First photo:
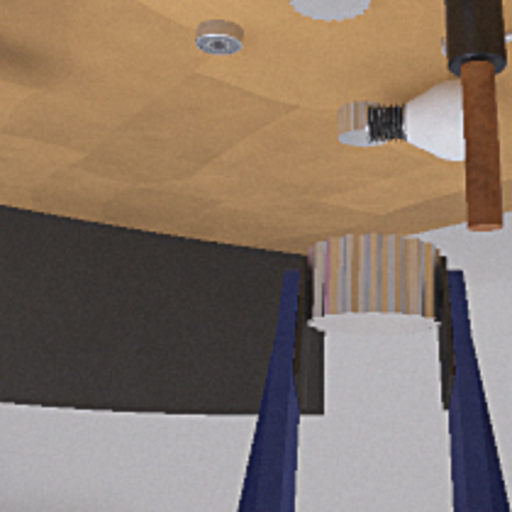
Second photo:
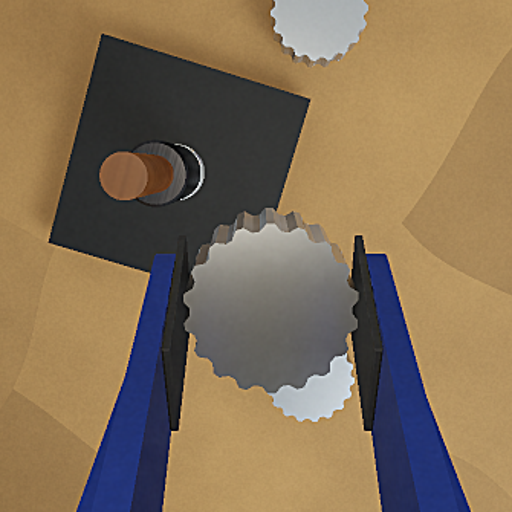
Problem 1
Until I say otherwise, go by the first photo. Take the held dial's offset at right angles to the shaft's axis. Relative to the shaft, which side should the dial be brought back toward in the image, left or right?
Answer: Right

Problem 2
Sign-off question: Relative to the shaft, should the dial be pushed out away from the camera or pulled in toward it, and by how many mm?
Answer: Out away from the camera, 19.0 mm

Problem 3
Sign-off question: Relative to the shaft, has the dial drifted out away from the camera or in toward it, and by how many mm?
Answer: In toward the camera, 19.0 mm

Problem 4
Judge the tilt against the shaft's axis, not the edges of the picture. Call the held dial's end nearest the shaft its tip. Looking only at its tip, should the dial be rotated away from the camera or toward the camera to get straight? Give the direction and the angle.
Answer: Toward the camera, 6°

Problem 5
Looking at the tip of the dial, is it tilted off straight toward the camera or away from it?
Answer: Away

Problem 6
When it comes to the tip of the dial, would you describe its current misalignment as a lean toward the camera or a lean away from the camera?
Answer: Away
